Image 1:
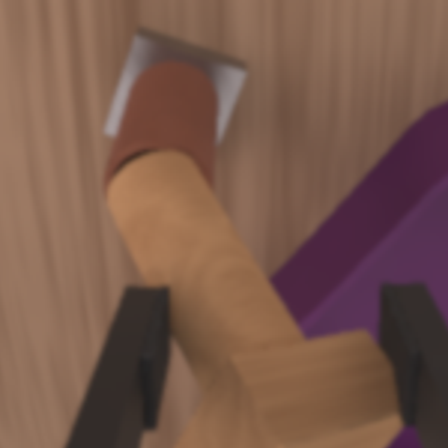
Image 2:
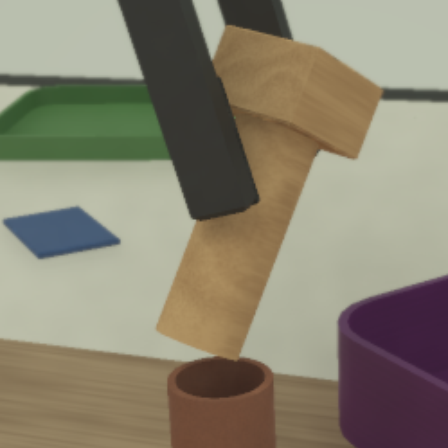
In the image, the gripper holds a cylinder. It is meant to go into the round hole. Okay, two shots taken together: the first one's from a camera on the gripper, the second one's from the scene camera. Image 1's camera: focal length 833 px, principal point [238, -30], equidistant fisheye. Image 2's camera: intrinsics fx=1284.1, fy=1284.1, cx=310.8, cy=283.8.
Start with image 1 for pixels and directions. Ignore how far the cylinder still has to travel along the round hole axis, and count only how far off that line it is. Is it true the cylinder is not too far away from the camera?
Yes

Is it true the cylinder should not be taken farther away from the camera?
No

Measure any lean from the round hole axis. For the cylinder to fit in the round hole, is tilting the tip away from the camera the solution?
Yes

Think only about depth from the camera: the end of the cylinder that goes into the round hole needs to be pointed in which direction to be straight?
Away from the camera

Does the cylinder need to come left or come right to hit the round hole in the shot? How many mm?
Right, 1.1 mm

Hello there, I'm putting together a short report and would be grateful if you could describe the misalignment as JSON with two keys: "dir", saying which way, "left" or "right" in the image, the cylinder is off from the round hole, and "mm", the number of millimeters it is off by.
{"dir": "left", "mm": 1.1}

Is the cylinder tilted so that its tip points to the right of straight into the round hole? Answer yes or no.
no

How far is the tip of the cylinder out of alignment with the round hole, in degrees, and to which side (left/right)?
29 degrees, left
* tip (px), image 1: [152, 187]
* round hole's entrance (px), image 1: [157, 189]
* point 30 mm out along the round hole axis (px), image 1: [140, 286]
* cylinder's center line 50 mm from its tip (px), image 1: [279, 409]
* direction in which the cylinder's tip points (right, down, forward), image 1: [-0.43, -0.49, 0.76]
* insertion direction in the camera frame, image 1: [0.01, -0.30, 0.95]
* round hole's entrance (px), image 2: [220, 378]
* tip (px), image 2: [196, 344]
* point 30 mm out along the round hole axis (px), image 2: [212, 237]
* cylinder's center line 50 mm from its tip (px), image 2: [284, 112]
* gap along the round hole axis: 6.8 mm
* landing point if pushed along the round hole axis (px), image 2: [198, 375]
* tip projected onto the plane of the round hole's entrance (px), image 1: [156, 168]

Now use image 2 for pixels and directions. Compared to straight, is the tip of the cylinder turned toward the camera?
Yes
